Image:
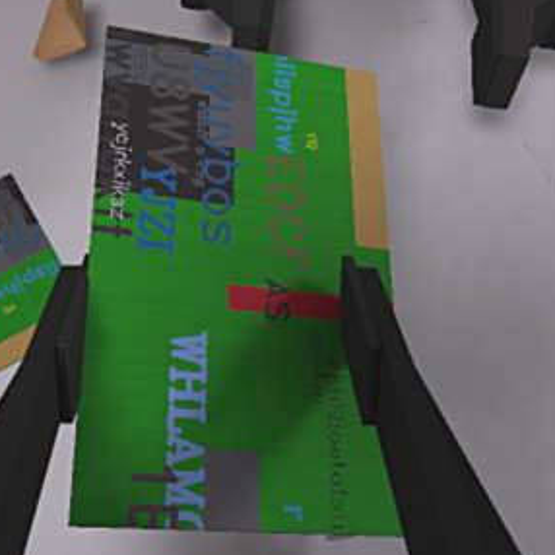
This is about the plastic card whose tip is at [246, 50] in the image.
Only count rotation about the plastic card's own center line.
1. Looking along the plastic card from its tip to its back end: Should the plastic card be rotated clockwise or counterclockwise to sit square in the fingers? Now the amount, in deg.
Clockwise, 17°

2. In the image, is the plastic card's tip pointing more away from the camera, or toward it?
Away

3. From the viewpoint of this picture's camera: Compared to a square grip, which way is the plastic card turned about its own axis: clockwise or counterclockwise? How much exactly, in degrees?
Clockwise, 17°

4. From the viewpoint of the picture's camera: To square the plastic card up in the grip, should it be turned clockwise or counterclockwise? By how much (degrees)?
Counterclockwise, 17°
